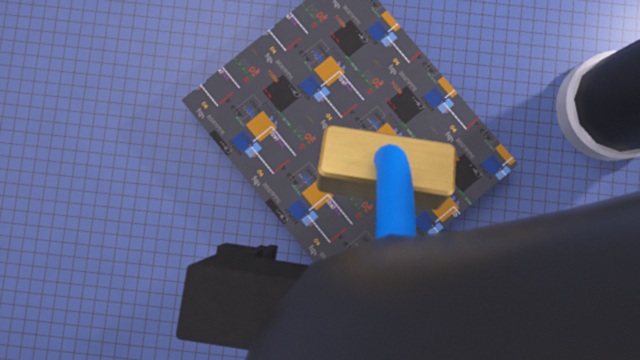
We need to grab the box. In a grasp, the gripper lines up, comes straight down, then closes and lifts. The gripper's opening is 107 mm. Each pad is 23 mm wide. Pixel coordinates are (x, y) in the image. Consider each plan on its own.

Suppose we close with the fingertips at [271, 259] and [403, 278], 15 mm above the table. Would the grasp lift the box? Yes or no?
No

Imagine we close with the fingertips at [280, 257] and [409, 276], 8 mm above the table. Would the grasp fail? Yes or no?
Yes

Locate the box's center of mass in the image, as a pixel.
[348, 134]
